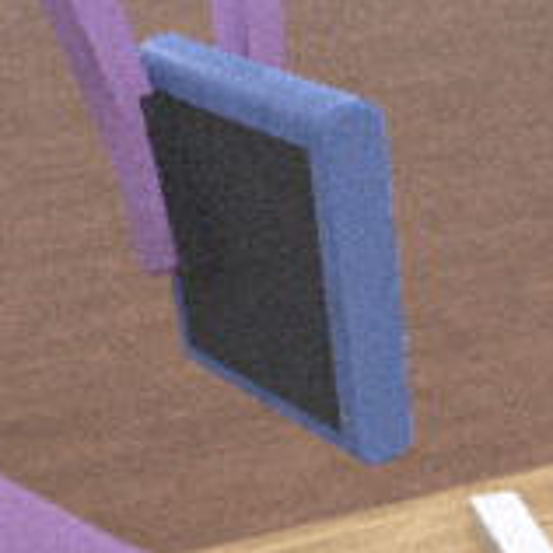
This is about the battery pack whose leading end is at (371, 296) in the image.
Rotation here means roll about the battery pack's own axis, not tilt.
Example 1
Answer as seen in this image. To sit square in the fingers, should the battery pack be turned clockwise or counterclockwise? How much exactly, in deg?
clockwise, 4.4 degrees
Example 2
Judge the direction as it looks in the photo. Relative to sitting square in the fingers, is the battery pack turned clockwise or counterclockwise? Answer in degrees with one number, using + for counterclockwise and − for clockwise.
+4.4
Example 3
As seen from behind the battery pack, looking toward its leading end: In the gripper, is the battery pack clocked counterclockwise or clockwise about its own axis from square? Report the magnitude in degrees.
clockwise, 4.4 degrees
